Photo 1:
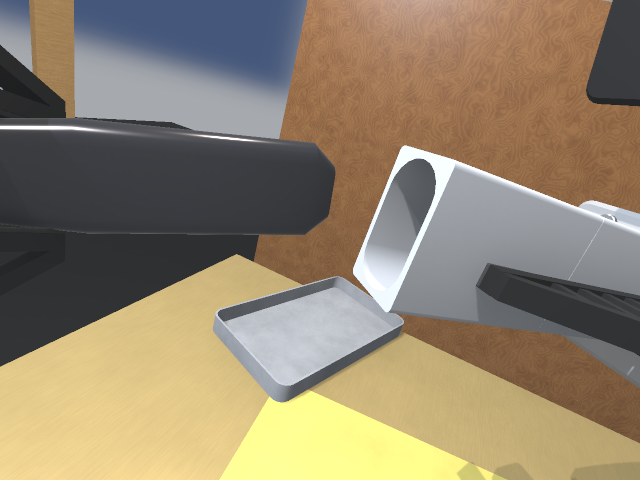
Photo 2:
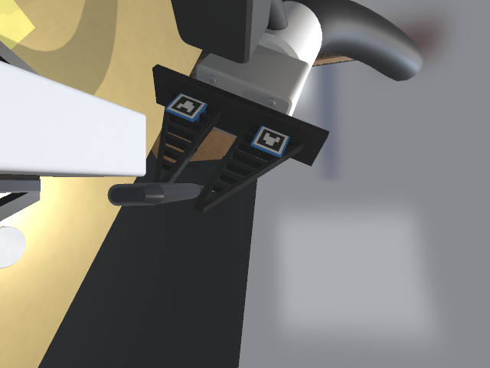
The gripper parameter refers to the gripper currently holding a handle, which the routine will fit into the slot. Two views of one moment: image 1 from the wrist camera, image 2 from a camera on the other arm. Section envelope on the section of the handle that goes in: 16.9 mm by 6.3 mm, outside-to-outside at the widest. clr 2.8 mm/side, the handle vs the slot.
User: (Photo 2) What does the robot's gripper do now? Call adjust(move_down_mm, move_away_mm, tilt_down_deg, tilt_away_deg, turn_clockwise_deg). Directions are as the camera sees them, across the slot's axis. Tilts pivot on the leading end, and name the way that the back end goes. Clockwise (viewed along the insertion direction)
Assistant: adjust(-11.8, 1.1, -1, -12, -2)
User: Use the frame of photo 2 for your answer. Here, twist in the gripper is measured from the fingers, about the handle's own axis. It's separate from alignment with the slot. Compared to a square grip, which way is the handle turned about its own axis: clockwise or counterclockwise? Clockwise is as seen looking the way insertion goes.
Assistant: Clockwise
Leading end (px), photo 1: [328, 191]
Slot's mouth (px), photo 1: [395, 225]
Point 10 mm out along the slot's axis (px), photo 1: [342, 212]
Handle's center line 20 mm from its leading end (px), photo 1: [214, 185]
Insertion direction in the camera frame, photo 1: [0.89, 0.19, 0.41]
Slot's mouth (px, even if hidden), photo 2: [102, 147]
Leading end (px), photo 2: [127, 195]
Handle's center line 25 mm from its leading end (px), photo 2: [165, 192]
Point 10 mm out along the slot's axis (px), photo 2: [131, 151]
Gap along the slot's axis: 8.0 mm
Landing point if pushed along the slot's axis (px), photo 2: [104, 196]
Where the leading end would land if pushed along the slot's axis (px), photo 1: [365, 202]
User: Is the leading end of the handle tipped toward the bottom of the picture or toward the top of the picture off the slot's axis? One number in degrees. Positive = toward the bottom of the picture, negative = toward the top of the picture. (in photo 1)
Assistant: -11.4
